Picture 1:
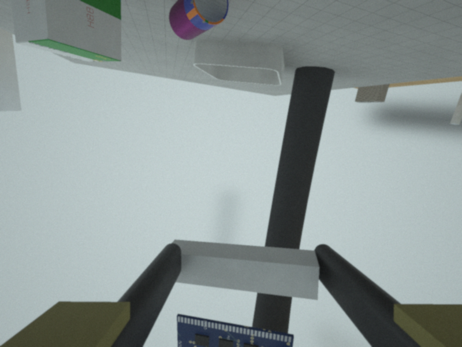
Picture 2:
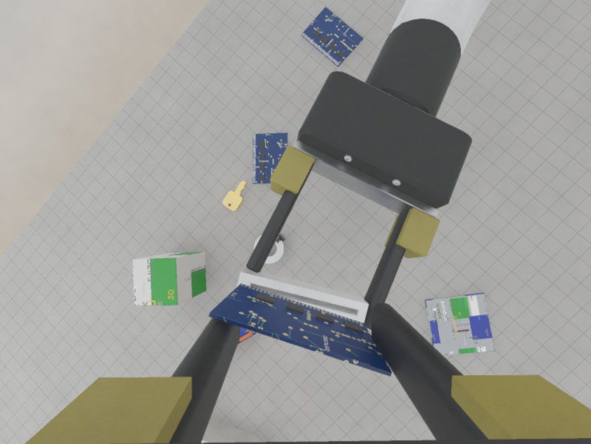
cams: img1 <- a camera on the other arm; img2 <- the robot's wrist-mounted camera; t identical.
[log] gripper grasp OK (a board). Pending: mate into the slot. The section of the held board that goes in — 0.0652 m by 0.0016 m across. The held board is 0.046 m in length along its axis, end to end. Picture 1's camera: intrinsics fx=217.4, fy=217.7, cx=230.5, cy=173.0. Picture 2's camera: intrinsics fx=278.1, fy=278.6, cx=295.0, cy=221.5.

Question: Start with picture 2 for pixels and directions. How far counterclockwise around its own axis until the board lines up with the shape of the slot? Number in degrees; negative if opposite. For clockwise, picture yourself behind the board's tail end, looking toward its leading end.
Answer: 2.7
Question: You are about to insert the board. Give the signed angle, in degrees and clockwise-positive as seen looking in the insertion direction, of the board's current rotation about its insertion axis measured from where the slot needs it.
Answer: +2.7°
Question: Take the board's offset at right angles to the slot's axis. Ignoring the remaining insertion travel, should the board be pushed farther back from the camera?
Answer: Yes.
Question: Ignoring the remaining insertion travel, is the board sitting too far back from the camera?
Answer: No.
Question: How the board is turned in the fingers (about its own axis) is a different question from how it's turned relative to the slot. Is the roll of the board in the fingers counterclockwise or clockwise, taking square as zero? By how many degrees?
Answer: clockwise, 16.8°
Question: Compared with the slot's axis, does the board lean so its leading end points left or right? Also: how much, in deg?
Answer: right, 4.3°
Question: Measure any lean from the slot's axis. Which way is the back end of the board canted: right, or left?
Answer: It's canted left.
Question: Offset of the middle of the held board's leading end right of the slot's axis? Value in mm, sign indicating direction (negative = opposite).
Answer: -2.1
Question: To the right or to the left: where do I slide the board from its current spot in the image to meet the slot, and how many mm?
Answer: To the right, 2.1 mm
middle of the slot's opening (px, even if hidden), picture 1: [240, 281]
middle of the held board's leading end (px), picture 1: [233, 324]
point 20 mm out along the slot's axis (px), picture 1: [241, 312]
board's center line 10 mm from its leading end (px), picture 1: [232, 339]
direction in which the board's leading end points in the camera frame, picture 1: [0.03, -0.97, -0.23]
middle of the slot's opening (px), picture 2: [304, 299]
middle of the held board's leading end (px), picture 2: [301, 304]
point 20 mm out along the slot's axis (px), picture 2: [307, 310]
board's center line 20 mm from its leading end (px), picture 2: [300, 318]
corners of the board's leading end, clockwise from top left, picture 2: [243, 283], [361, 322], [360, 325], [242, 286]
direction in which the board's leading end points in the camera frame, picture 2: [0.04, 0.00, 1.00]
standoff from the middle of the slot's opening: 24.8 mm
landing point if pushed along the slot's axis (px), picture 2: [298, 292]
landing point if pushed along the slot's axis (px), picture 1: [231, 285]
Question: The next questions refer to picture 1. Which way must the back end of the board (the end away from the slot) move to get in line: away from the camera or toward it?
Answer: Toward it
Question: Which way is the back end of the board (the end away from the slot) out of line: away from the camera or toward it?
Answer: Away from the camera
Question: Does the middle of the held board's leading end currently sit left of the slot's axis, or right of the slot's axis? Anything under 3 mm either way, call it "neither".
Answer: left
